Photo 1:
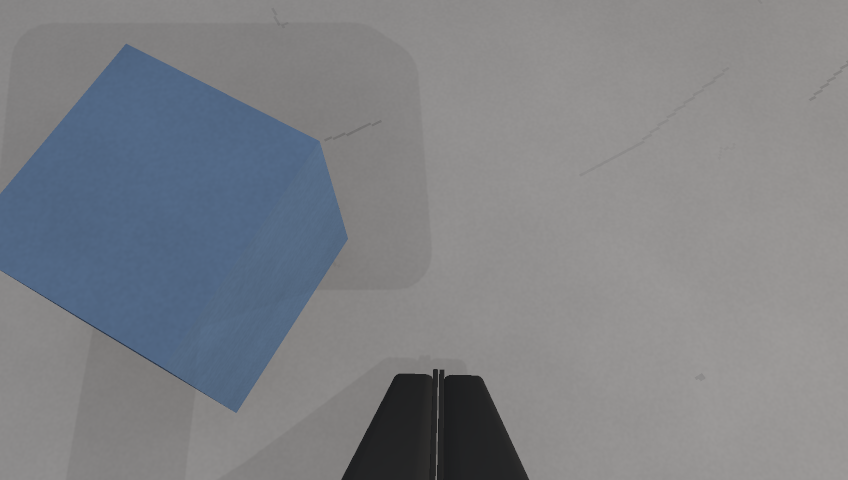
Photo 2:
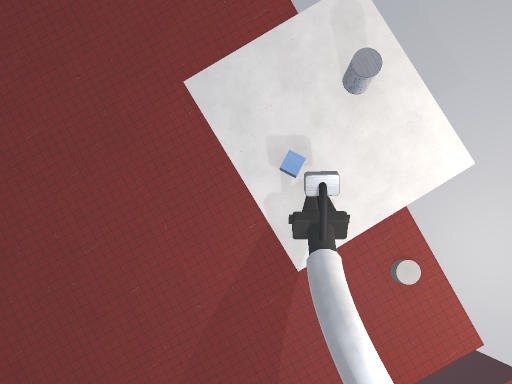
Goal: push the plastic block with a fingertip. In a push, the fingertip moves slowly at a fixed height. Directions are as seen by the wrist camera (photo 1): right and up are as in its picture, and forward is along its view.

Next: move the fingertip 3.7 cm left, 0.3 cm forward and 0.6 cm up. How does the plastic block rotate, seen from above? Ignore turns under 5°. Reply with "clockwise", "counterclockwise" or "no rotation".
clockwise

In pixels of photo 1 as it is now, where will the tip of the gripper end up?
(226, 361)

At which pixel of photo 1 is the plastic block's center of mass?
(185, 241)
